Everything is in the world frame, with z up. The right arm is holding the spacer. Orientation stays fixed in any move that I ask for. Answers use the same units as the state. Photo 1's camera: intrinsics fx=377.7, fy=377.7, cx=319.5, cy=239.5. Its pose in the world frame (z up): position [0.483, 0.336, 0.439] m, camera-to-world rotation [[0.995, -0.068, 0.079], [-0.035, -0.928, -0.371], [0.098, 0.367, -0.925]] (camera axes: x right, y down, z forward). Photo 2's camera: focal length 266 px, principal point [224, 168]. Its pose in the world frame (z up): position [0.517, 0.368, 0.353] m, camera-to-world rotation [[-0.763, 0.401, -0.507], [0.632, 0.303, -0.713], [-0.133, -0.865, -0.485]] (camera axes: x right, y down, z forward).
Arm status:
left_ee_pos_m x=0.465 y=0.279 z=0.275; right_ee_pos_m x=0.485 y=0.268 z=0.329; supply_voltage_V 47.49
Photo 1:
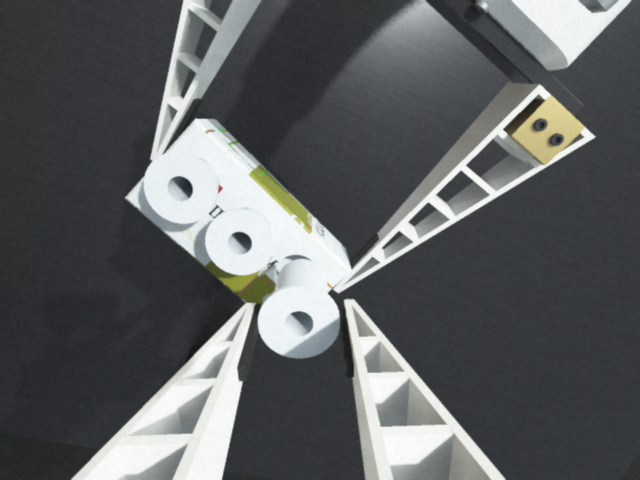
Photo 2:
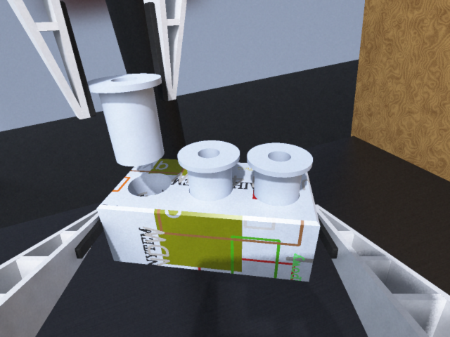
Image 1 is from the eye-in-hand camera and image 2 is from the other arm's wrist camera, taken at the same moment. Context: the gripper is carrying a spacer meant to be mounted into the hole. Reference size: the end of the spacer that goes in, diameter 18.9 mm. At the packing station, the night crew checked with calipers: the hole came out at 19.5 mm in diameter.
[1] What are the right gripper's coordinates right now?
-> x=0.485 y=0.268 z=0.329
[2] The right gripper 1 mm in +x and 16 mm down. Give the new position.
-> x=0.486 y=0.268 z=0.313
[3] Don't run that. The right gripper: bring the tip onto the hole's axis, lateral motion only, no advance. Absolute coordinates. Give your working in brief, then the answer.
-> Now at x=0.485 y=0.268 z=0.329
Move by x=-0.003 y=-0.005 z=0.000
x: 0.485 - 0.003 = 0.482
y: 0.268 - 0.005 = 0.263
z: 0.329 + 0.000 = 0.329
Answer: x=0.482 y=0.263 z=0.329
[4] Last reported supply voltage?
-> 47.49 V
